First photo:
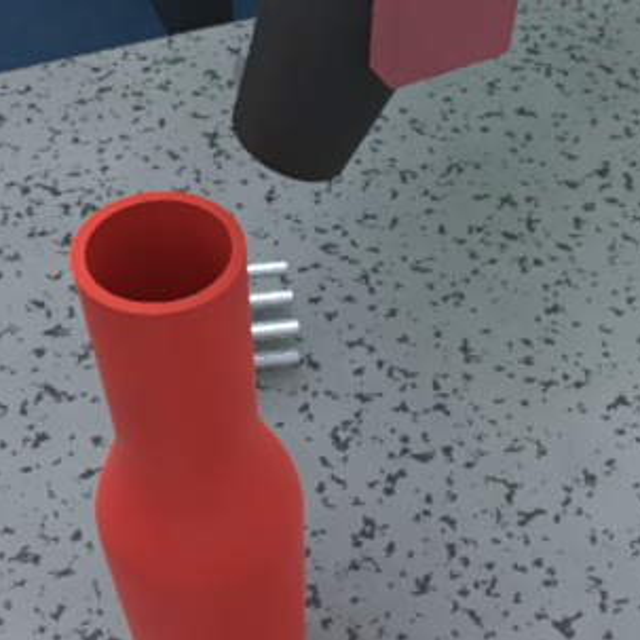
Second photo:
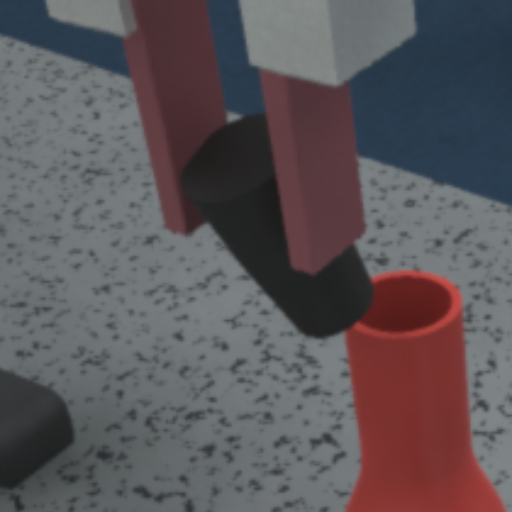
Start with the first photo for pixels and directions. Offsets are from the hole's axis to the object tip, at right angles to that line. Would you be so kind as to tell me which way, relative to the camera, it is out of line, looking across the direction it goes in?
Away from the camera
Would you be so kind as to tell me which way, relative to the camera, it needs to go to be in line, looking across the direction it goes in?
Toward the camera
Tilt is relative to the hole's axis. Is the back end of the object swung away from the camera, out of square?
No
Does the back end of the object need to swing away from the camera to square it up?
Yes
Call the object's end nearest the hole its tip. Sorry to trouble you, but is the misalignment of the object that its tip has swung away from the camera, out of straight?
Yes
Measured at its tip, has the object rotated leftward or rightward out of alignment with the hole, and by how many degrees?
Leftward, 21°
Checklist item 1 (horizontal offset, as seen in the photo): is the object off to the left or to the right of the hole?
Right
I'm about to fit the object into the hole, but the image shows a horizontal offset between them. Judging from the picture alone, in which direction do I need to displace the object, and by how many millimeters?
Left, 18.0 mm.
